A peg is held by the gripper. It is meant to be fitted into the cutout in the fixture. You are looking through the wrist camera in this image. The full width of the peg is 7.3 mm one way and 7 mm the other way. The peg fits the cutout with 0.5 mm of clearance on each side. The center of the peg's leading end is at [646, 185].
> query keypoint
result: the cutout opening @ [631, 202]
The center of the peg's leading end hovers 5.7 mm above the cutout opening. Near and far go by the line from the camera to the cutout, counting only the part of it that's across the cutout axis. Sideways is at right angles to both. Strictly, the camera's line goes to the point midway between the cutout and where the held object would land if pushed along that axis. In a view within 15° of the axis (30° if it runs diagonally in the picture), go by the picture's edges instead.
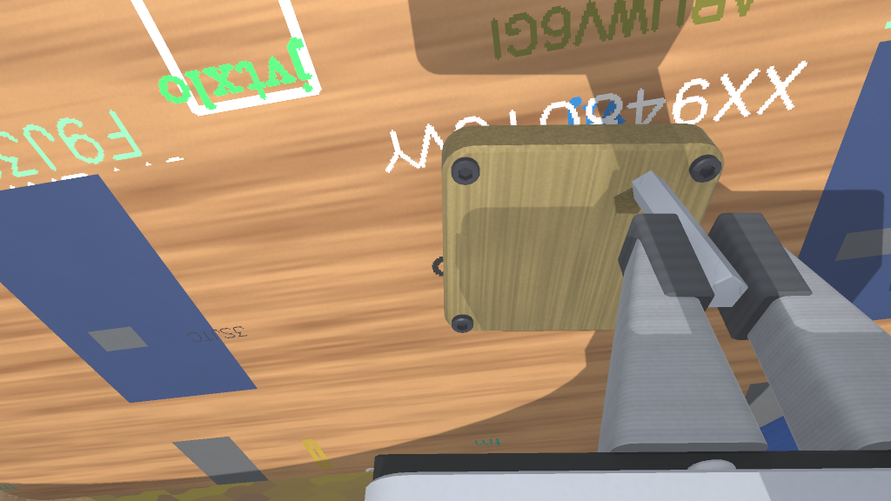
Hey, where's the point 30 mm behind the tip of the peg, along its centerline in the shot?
[704, 265]

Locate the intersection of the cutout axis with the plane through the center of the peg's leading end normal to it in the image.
[637, 216]

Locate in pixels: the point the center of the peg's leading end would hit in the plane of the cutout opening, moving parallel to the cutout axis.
[639, 171]

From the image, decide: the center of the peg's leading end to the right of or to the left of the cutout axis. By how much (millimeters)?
right, 4.7 mm

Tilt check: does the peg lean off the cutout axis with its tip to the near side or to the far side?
far side

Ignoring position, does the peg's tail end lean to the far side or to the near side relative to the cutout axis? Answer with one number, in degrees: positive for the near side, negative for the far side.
5

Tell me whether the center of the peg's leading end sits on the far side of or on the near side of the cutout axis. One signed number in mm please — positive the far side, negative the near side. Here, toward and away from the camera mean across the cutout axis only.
-7.4

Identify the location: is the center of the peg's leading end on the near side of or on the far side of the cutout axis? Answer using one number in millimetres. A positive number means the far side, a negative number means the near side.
-7.4
